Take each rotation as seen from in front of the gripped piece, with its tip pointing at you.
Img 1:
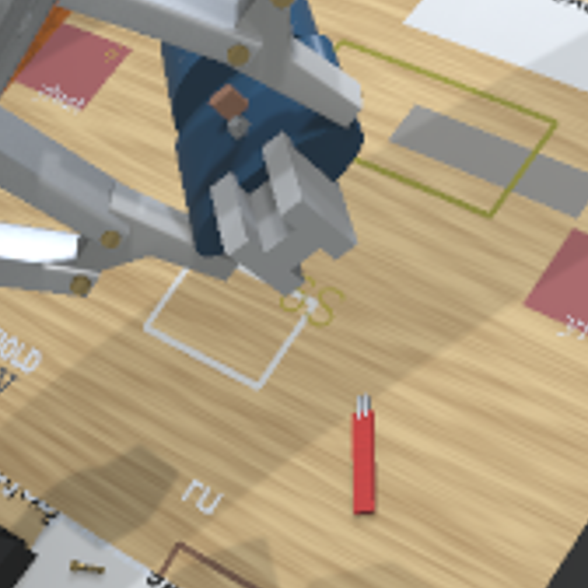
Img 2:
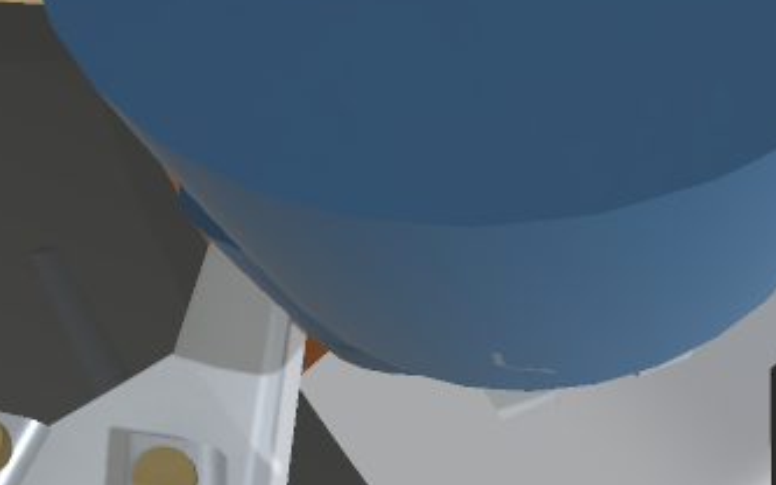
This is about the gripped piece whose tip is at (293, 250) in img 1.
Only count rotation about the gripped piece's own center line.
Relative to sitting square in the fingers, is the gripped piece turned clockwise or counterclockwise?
clockwise
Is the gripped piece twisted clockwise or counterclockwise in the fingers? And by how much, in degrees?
clockwise, 19 deg
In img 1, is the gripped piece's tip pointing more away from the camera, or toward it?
toward
